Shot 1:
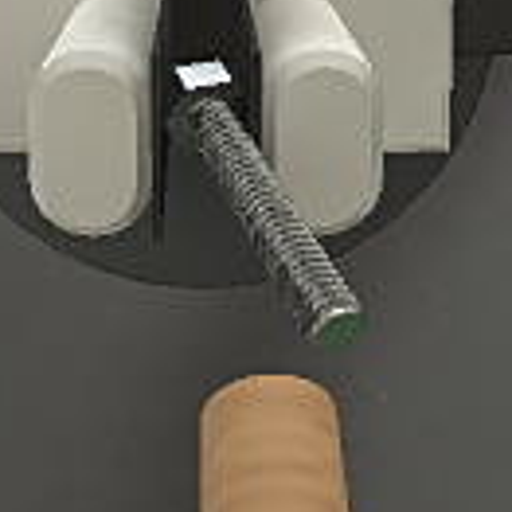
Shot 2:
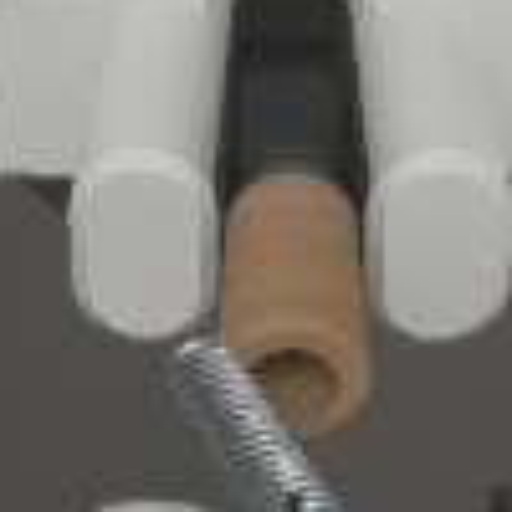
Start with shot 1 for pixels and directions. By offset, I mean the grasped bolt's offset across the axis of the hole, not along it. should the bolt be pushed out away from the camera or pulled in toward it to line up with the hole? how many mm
pushed out away from the camera, 2.9 mm
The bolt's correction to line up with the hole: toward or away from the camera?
Away
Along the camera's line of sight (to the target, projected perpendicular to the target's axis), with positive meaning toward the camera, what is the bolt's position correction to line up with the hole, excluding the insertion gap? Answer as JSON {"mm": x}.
{"mm": -2.9}
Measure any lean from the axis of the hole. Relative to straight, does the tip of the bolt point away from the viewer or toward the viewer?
away
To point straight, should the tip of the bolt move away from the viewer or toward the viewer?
toward
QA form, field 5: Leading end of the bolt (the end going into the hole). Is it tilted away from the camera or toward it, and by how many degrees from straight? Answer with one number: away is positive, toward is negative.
5°
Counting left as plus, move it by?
4.8 mm
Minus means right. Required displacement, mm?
4.8 mm
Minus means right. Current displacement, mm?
-4.8 mm
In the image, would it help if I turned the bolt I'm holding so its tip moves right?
No
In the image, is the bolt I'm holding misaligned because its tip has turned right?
Yes
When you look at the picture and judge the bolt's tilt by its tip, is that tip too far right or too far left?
The tip is too far right.
